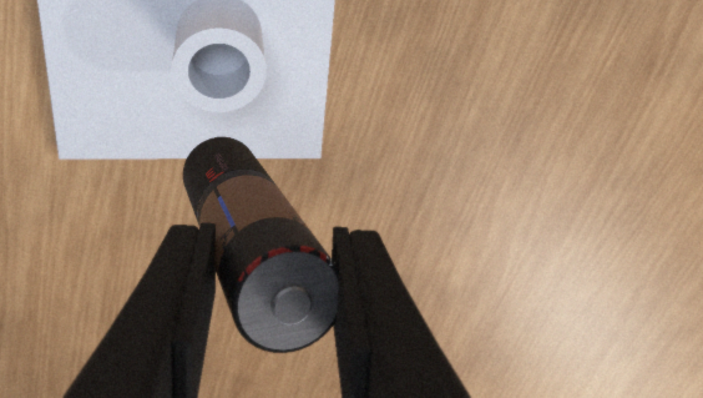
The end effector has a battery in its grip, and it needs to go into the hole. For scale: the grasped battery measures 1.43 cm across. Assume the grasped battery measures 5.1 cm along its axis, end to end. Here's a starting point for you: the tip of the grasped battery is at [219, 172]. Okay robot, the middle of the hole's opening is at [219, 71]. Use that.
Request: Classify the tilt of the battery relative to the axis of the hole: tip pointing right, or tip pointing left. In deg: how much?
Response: 10° left
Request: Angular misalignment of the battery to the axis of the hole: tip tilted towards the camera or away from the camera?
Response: away
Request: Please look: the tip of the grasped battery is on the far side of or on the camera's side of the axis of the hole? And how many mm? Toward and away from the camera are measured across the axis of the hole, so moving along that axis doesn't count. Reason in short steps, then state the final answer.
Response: Tip at [219, 172], hole at [219, 71]
Gap along the axis ≈ 47.0 mm
Pushed straight in, it lands at [220, 61]
Its miss has a component of 10.4 px towards the camera
Scale that way ≈ 3.57 px/mm
Offset = 10.4 / 3.57 = 2.9 mm
Answer: 2.9 mm to the camera's side
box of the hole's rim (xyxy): [188, 43, 250, 98]
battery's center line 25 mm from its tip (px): [247, 222]
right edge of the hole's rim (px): [250, 71]
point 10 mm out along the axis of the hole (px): [219, 91]
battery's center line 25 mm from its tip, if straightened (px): [219, 265]
